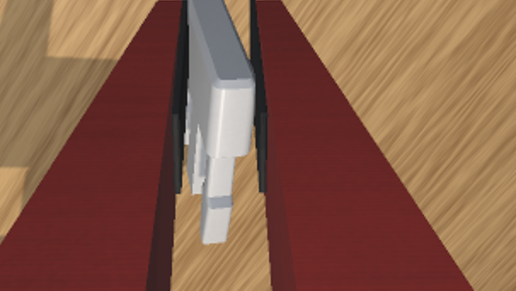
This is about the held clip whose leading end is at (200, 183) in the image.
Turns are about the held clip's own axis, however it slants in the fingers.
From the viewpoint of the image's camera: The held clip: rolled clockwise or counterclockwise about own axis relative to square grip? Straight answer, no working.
Counterclockwise
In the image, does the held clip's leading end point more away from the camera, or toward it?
Away
